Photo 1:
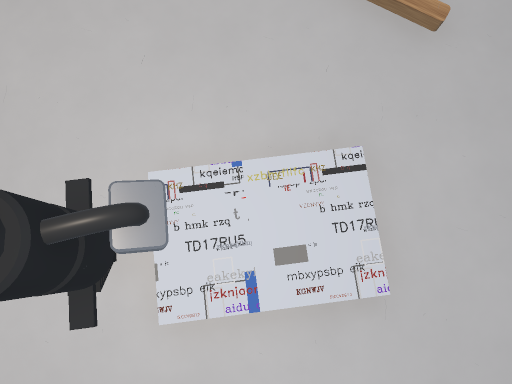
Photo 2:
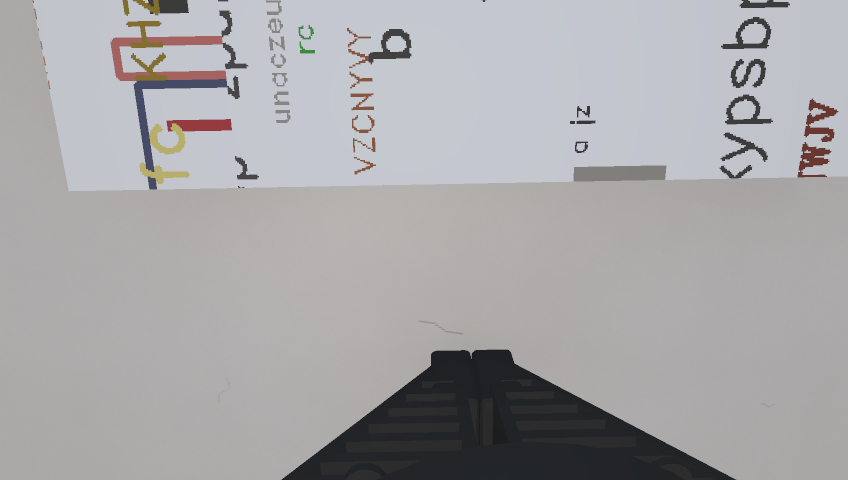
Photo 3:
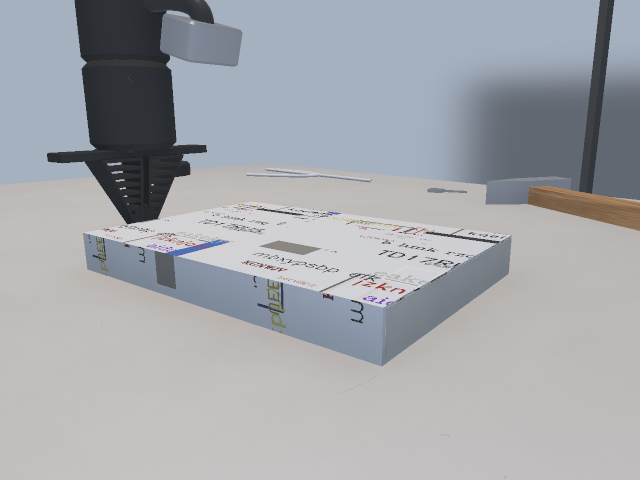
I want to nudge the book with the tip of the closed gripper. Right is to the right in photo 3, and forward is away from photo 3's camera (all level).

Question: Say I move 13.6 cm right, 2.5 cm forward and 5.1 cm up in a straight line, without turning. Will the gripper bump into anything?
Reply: No
